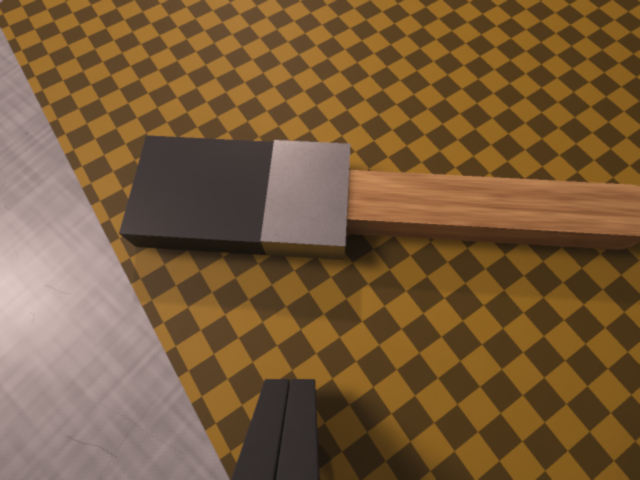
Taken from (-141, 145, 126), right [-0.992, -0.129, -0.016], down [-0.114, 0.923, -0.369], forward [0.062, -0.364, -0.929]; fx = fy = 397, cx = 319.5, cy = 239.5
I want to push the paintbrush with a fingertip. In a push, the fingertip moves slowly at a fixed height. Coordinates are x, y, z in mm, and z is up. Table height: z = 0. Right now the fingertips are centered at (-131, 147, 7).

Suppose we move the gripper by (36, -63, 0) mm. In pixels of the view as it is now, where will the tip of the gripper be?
(215, 189)

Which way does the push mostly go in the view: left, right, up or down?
up

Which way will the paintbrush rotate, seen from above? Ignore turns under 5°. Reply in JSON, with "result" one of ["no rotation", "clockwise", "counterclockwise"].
{"result": "clockwise"}
